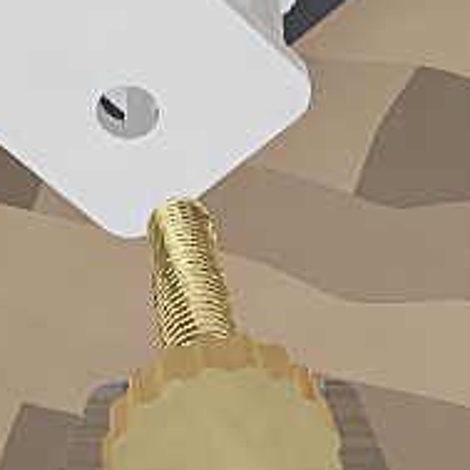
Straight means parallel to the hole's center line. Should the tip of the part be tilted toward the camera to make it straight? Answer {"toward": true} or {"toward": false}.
{"toward": true}
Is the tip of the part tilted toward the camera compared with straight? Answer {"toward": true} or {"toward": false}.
{"toward": false}
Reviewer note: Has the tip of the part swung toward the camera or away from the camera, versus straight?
The tip has swung 17° away from the camera.
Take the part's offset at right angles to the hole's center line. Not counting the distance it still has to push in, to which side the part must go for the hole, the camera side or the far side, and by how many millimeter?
To the far side, 3 mm.
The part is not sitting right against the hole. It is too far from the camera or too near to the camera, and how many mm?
Too near to the camera, by 3 mm.
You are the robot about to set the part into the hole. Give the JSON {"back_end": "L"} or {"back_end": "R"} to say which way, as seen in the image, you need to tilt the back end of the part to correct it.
{"back_end": "L"}
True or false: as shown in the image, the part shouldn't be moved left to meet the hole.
False
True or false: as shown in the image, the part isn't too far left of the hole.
True
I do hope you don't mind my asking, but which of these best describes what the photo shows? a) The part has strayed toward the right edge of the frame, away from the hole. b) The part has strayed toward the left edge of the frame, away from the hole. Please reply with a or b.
a
